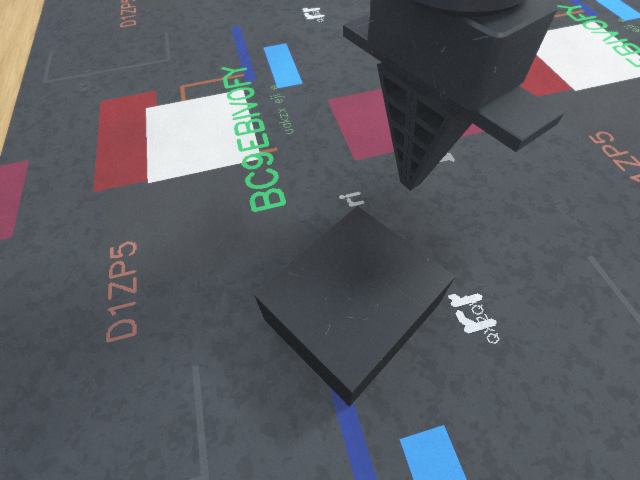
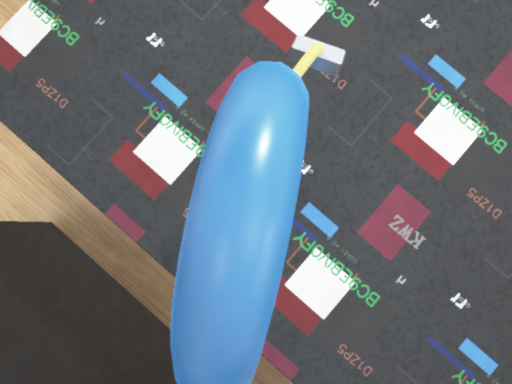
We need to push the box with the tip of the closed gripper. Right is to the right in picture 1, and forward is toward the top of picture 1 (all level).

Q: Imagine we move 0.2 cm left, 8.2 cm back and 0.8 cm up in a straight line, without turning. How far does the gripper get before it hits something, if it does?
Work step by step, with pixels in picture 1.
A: Path of the gripper's tip: (410, 183) to (434, 316)
Height above the table: 2.3 cm to 3.2 cm
After 4.5 cm, a finger hits the box at (423, 254).
Answer: About 4.5 cm
